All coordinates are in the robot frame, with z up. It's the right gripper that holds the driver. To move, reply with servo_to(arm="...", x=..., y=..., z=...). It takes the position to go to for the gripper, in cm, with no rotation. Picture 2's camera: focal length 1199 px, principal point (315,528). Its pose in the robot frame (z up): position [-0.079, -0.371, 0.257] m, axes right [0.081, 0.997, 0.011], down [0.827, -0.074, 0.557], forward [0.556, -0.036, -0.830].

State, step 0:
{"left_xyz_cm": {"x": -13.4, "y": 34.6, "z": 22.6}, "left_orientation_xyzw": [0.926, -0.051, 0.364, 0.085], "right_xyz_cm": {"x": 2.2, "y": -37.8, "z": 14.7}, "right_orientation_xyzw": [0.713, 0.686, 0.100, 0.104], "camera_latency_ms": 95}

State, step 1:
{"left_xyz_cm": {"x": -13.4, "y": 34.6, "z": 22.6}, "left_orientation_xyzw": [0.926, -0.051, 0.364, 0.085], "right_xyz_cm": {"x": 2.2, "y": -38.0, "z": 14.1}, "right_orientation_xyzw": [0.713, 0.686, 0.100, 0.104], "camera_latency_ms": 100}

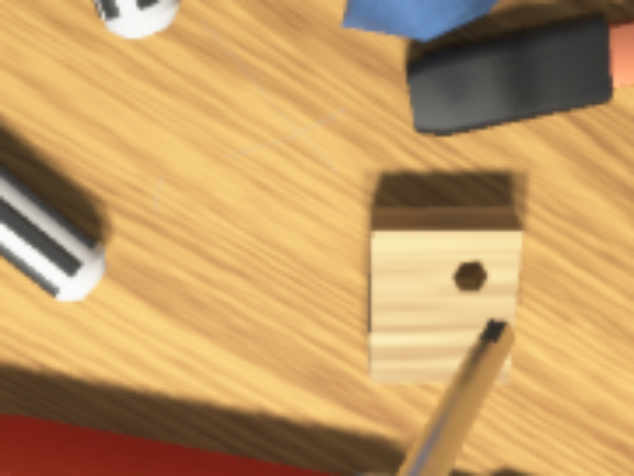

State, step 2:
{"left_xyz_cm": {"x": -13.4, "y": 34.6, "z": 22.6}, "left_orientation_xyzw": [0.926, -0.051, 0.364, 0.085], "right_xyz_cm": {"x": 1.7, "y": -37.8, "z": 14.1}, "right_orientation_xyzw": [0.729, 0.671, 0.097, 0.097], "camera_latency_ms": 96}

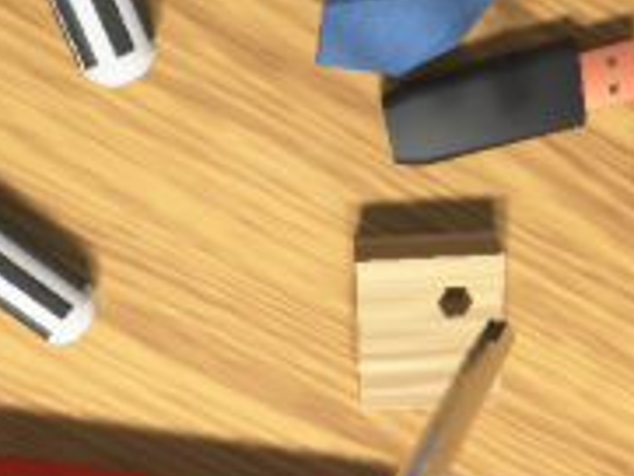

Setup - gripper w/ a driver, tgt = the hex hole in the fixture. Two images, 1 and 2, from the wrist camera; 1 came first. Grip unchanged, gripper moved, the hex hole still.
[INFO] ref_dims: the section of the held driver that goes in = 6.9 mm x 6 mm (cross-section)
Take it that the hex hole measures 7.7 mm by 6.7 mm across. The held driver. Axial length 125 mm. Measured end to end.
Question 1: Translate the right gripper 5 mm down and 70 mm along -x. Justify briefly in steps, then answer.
Now at {"x": 1.7, "y": -37.8, "z": 14.1}
Move by {"x": -7.0, "y": 0.0, "z": -0.5}
x: 1.7 - 7.0 = -5.3
y: -37.8 + 0.0 = -37.8
z: 14.1 - 0.5 = 13.6
Answer: servo_to(arm="right", x=-5.3, y=-37.8, z=13.6)

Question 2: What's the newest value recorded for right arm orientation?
[0.729, 0.671, 0.097, 0.097]
